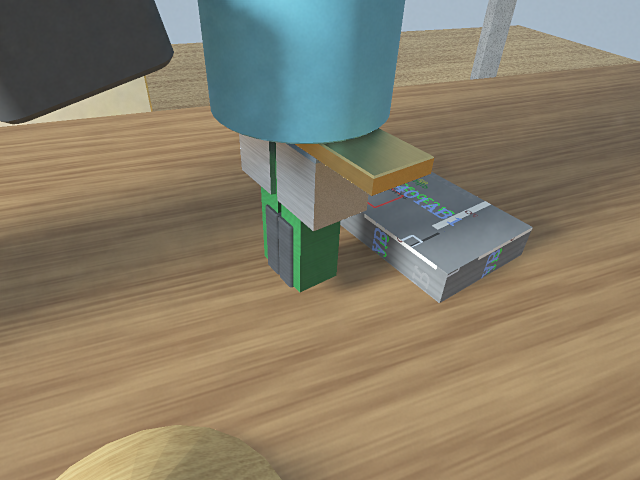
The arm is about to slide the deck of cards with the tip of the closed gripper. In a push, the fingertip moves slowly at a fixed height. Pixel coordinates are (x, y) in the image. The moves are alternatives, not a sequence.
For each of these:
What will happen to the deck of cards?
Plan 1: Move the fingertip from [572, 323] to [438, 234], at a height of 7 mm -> It slides along with almost no turn.
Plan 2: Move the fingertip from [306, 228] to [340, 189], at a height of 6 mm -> It slides, and turns clockwise by about 25° (seen from above).
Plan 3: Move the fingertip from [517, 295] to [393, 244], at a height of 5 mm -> It slides, and turns clockwise by about 25° (seen from above).
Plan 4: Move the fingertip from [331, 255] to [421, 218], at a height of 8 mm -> It slides along with almost no turn.
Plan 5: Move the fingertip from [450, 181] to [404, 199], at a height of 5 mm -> It slides, and turns counterclockwise by about 20° (seen from above).
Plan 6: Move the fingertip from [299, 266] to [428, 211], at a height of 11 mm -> It slides along with almost no turn.
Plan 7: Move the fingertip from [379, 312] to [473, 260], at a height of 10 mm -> It slides, and turns counterclockwise by about 30° (seen from above).
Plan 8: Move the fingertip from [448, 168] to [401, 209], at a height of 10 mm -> It slides, and turns counterclockwise by about 15° (seen from above).
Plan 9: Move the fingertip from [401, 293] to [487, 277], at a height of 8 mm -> It slides, and turns counterclockwise by about 30° (seen from above).
